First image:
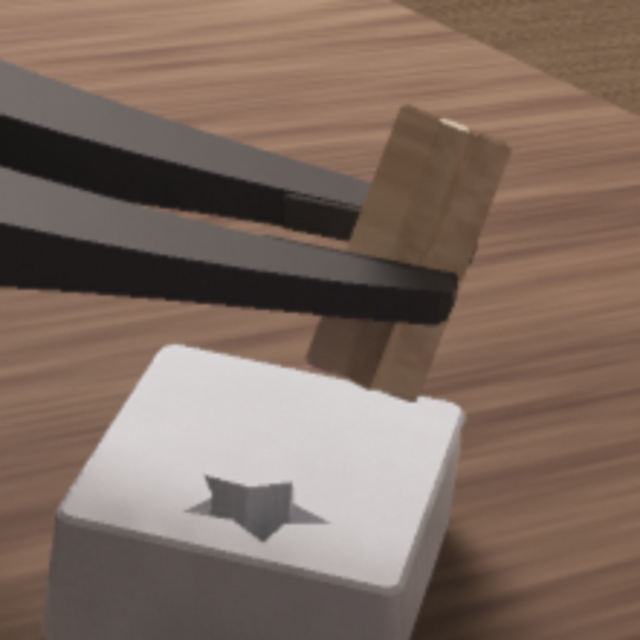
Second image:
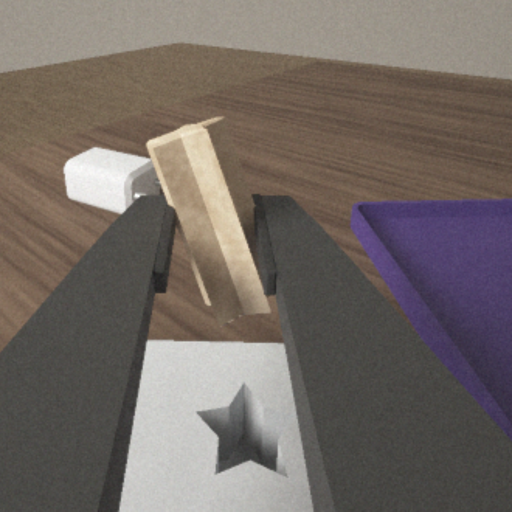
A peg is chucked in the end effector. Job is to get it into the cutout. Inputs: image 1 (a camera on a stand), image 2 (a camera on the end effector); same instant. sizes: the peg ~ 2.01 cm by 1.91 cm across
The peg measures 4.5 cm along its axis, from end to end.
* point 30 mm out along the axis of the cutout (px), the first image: (278, 338)
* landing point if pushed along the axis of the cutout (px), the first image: (334, 523)
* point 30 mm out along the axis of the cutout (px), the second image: (250, 328)
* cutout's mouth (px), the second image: (247, 429)
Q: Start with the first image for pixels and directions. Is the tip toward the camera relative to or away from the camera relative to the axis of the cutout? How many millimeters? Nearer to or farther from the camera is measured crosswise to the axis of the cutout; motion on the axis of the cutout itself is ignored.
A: toward, 1 mm
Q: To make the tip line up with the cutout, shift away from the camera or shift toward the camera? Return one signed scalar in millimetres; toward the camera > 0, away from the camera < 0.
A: -1
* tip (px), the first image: (355, 380)
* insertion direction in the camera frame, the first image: [-0.12, 0.97, 0.21]
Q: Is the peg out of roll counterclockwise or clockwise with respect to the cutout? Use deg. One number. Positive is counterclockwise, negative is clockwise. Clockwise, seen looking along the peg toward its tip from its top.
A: 0
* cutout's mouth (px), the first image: (254, 506)
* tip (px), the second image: (244, 302)
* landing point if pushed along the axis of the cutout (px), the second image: (242, 380)
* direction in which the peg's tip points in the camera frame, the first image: [-0.36, 0.93, -0.08]
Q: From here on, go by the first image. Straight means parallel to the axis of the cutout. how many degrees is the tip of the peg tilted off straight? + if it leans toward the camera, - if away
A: +18°
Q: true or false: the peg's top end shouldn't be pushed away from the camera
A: true
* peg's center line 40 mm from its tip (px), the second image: (189, 151)
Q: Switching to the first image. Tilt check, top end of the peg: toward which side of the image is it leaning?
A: Right
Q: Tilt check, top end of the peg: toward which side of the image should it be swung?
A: Left
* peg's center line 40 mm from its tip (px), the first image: (442, 151)
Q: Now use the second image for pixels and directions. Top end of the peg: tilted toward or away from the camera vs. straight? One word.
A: away
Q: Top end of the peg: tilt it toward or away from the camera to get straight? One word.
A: toward
